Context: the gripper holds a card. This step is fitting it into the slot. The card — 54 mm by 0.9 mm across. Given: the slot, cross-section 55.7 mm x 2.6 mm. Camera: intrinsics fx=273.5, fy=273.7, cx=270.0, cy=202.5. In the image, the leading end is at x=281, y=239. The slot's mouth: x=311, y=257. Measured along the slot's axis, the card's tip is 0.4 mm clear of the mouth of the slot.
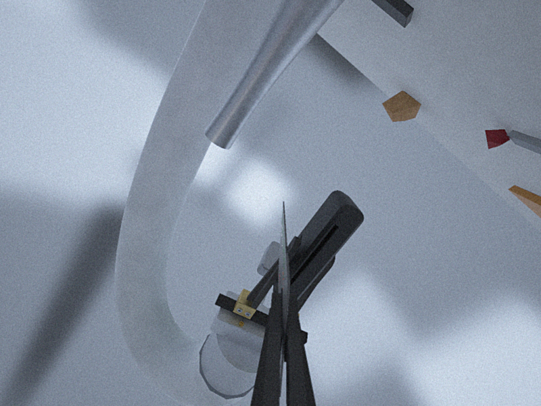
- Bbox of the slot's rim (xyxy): [286, 225, 338, 287]
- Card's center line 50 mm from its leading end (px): x=282, y=285
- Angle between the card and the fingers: 1°
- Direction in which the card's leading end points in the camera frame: [0.02, -0.32, 0.95]
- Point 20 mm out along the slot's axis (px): x=314, y=274
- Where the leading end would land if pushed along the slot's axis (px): x=281, y=239
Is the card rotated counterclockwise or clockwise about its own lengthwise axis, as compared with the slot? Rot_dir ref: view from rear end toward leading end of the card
Counterclockwise
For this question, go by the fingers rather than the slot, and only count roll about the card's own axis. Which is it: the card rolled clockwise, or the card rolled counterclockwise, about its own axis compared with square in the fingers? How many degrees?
0°
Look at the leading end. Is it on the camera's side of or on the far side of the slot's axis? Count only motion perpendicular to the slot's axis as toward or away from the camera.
Camera's side
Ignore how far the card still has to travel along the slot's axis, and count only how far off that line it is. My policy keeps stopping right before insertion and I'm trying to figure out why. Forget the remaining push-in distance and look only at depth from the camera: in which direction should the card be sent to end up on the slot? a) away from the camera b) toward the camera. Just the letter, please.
a
